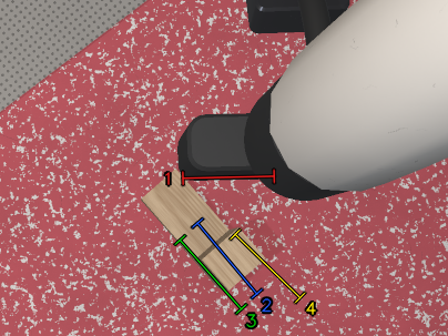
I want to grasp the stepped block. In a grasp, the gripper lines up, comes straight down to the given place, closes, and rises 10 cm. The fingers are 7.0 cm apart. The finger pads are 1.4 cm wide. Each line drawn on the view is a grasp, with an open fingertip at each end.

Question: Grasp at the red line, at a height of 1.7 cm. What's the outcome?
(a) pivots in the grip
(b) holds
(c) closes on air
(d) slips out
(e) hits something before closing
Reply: c
